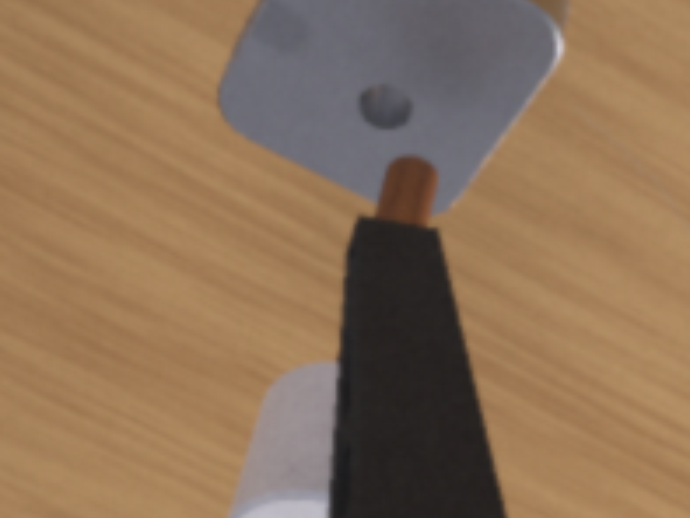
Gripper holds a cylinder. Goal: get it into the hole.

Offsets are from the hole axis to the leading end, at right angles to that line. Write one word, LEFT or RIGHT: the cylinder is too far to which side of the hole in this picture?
RIGHT
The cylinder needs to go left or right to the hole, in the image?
Left
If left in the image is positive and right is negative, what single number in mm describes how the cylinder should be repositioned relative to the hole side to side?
+4.0 mm
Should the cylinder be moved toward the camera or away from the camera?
toward the camera
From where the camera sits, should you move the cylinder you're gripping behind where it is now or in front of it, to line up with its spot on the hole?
In front
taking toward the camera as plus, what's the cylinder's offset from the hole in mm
-0.6 mm
